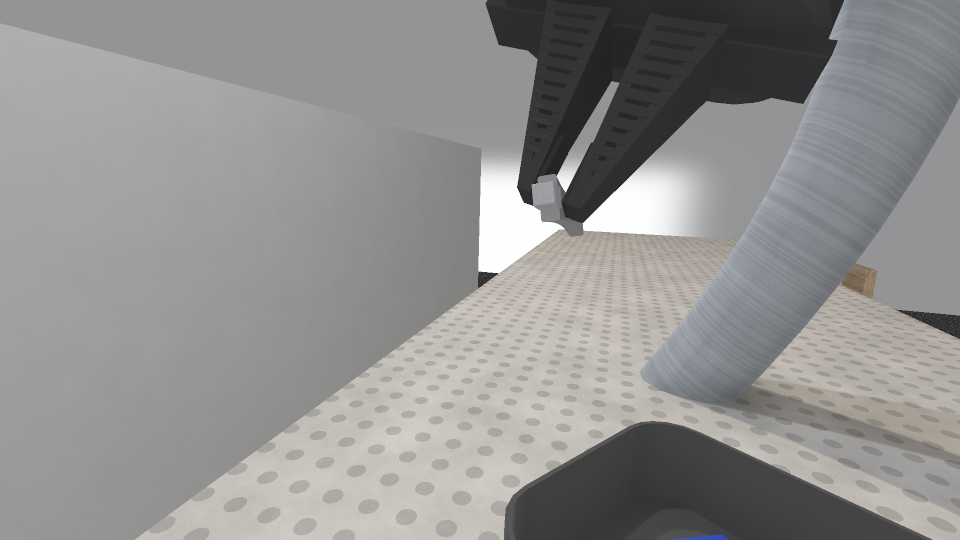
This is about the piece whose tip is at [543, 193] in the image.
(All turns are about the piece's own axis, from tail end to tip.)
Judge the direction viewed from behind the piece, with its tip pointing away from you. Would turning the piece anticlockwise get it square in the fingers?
yes
